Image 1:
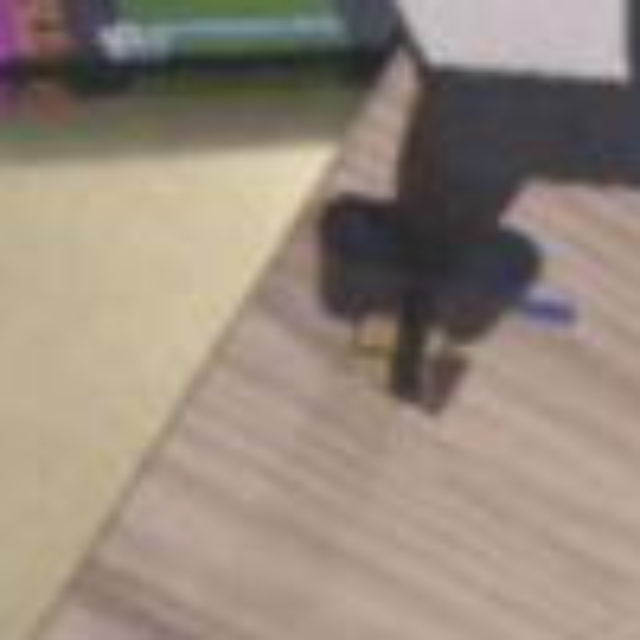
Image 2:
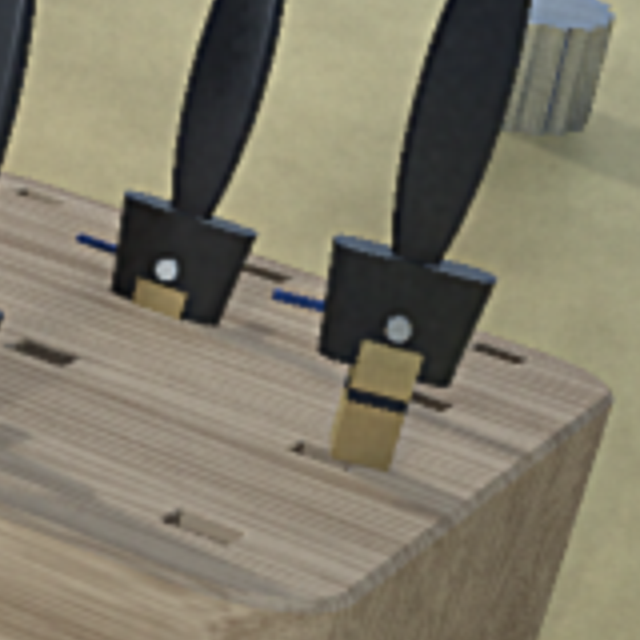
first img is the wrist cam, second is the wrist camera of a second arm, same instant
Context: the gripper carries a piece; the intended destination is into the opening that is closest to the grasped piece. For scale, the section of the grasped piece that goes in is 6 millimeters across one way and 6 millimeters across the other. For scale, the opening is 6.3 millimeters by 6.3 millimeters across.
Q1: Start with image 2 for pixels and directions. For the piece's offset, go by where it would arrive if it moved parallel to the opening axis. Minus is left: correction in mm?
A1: -3.2 mm
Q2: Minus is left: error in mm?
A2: 3.2 mm
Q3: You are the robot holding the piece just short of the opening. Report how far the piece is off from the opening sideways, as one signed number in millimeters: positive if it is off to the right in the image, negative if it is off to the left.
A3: +3.2 mm
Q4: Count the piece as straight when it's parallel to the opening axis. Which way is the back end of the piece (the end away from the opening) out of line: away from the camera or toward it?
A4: Toward it
